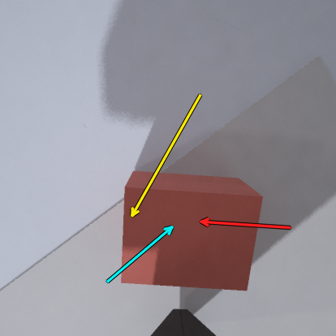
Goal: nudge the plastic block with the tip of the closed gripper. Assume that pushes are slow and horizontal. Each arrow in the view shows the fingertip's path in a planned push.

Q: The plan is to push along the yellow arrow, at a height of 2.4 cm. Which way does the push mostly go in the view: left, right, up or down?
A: down

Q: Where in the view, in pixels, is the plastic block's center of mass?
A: (185, 225)

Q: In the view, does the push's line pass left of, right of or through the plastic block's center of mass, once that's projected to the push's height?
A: Left of it

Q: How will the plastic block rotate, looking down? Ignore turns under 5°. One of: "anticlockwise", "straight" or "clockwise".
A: anticlockwise
